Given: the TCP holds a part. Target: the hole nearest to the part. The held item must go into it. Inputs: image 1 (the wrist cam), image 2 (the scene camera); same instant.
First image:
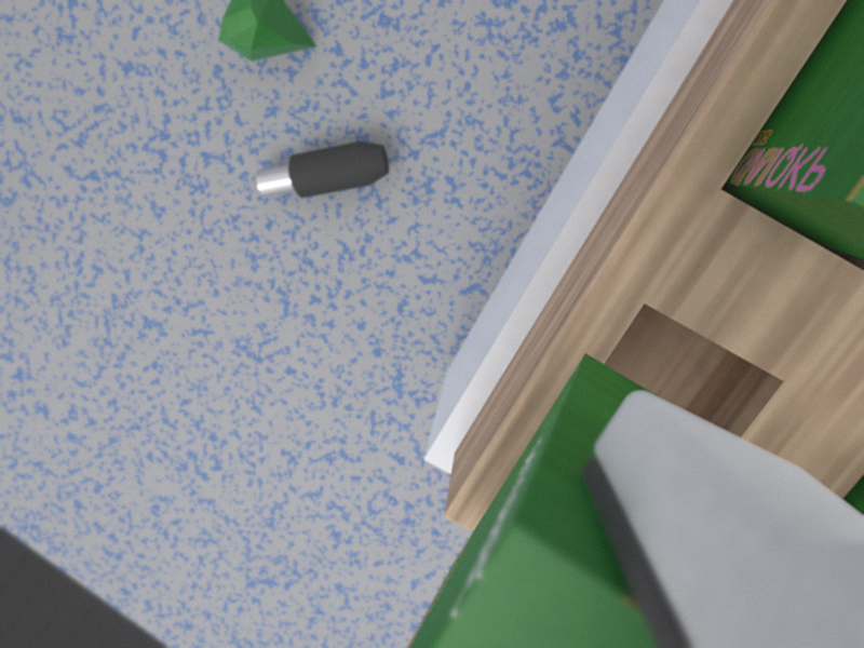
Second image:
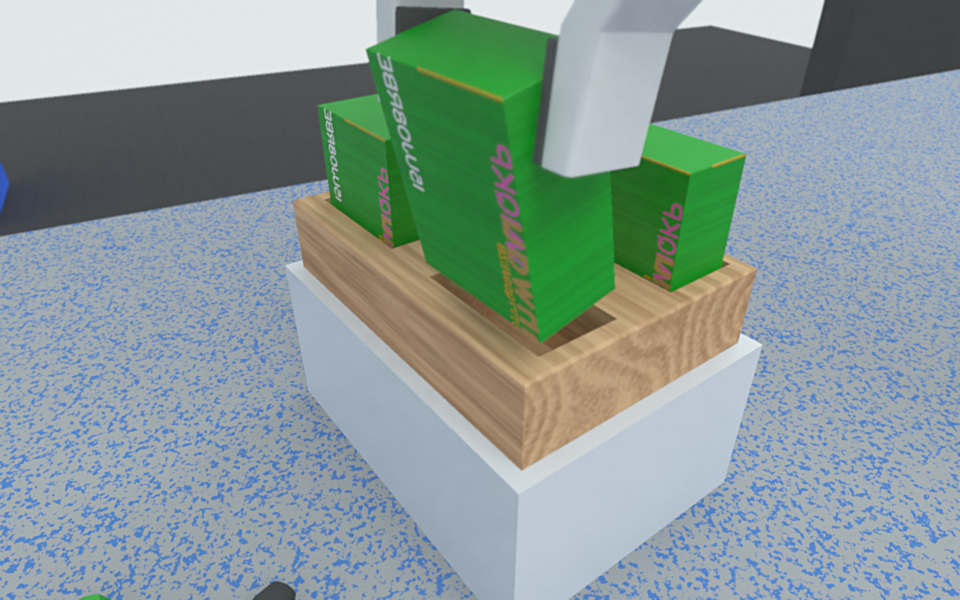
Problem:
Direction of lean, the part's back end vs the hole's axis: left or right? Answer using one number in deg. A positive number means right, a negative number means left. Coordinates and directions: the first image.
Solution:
-10
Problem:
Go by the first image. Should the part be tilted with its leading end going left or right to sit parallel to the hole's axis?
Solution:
left
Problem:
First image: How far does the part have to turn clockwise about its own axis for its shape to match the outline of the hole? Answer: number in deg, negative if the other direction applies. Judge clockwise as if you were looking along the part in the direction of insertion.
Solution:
1
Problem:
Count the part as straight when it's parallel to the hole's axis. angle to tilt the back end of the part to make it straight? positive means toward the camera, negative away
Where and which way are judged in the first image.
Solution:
-9°
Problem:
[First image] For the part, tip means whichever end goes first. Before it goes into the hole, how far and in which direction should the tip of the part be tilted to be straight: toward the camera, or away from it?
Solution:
9° toward the camera
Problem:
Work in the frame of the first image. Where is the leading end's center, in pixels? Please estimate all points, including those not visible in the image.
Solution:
x=579, y=505
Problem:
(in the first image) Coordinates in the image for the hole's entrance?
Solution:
x=634, y=453
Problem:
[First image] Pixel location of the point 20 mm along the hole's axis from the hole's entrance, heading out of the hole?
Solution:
x=658, y=507
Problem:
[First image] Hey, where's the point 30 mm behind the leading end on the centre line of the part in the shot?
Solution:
x=557, y=599
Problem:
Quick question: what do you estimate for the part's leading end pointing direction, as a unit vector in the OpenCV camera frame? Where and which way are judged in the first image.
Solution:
[0.31, -0.17, 0.93]
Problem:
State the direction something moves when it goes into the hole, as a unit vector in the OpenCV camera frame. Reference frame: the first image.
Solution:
[0.11, -0.26, 0.96]
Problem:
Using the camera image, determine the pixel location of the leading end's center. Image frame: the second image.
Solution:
x=515, y=275
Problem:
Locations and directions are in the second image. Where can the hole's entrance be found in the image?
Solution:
x=518, y=296
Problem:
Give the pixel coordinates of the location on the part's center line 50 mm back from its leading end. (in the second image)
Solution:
x=486, y=109
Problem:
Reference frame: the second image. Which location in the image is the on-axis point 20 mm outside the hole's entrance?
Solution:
x=520, y=238
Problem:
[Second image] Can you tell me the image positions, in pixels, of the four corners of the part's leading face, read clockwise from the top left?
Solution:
x=426, y=263, x=495, y=221, x=615, y=289, x=540, y=344
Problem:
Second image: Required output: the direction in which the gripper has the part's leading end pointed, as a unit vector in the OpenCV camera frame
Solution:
[0.17, 0.74, 0.65]
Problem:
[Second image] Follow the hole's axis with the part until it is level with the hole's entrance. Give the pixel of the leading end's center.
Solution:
x=513, y=319
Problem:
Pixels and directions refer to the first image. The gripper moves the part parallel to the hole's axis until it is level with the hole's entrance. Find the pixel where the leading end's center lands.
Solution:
x=570, y=466
